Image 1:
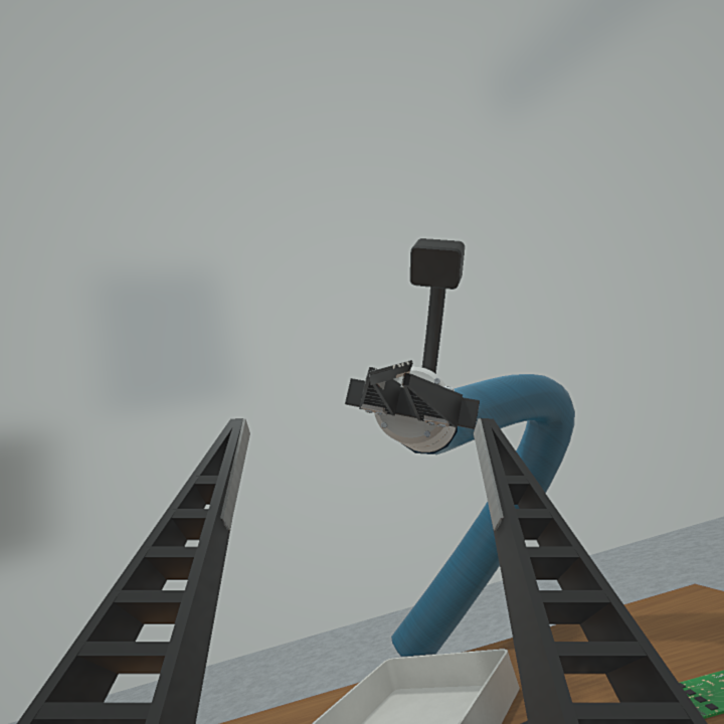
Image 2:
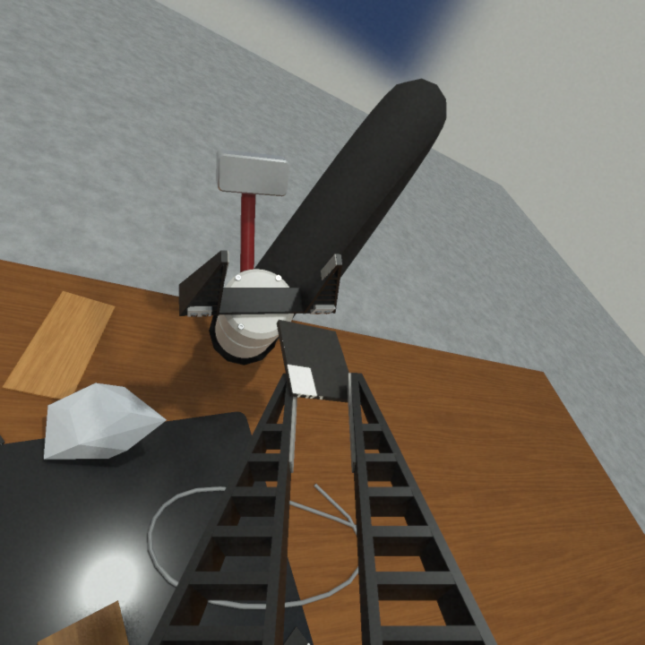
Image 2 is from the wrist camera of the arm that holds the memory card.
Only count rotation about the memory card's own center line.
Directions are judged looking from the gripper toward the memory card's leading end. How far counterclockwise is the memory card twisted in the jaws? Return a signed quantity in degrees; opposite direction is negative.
-27.6
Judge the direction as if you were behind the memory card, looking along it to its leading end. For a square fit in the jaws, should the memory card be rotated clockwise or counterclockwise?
Counterclockwise
